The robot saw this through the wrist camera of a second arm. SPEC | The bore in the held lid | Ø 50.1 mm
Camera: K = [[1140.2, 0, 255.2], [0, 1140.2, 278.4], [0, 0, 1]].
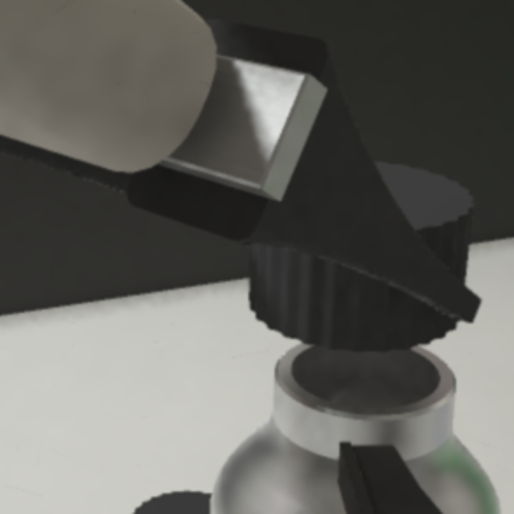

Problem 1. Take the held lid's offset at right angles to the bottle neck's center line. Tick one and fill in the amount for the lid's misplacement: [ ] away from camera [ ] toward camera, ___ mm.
Away from camera, 2.7 mm
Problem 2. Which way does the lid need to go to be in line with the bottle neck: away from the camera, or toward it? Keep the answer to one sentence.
It needs to go toward the camera.
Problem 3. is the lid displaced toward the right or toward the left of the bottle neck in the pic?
toward the left
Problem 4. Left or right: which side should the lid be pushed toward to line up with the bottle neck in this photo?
right
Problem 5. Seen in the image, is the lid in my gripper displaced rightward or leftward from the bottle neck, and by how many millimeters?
Leftward, 4.0 mm
